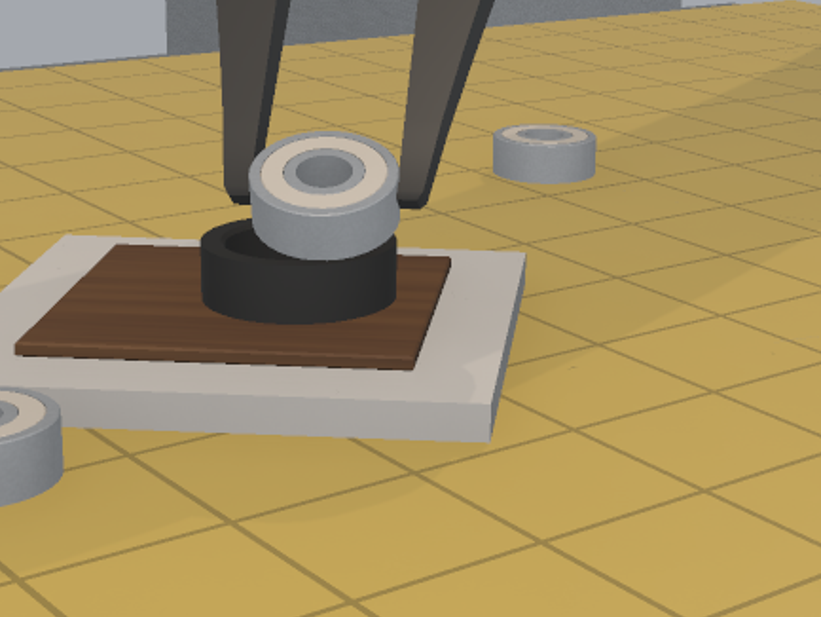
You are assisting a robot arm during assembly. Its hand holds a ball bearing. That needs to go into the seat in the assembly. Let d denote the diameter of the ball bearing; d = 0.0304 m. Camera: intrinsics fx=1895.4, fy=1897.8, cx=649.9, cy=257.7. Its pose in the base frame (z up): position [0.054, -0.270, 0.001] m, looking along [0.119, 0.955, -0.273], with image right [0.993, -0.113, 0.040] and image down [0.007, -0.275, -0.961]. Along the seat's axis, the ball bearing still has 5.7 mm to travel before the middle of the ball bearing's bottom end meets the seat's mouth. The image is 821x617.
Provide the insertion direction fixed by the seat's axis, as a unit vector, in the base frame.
[0.00, 0.00, -1.00]

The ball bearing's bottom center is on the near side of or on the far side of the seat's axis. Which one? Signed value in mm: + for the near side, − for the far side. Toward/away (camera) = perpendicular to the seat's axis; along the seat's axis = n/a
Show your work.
Bottom at (326, 216), seat at (299, 238)
Gap along the axis ≈ 5.7 mm
Pushed straight in, it lands at (326, 242)
Its miss has a component of 3.9 px to the near side
Scale that way ≈ 1.28 px/mm
Offset = 3.9 / 1.28 = 3.0 mm
Answer: 3.0

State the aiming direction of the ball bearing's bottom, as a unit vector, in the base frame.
[0.02, 0.37, -0.93]

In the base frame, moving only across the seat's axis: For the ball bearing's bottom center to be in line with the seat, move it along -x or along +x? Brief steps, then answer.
Move right ≈ -5.6 mm, along [1.00, 0.06, 0.00]
Move to the far side ≈ 3.0 mm, along [-0.06, 1.00, 0.00]
x: -5.6 × 1.0 + 3.0 × -0.06 = -5.8 mm
Answer: -x

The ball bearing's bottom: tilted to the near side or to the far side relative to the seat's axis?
far side

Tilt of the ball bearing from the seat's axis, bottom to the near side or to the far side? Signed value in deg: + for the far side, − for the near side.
21

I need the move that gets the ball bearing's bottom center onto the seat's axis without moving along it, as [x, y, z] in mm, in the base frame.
[-5.8, 2.7, 0.0]

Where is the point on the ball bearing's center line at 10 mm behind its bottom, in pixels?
(324, 176)

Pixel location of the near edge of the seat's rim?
(299, 259)

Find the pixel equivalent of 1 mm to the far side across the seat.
1.3

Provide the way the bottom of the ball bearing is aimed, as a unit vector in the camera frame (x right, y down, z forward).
[-0.06, 0.79, 0.60]

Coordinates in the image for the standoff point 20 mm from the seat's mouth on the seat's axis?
(298, 145)

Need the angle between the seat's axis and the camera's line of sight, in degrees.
75
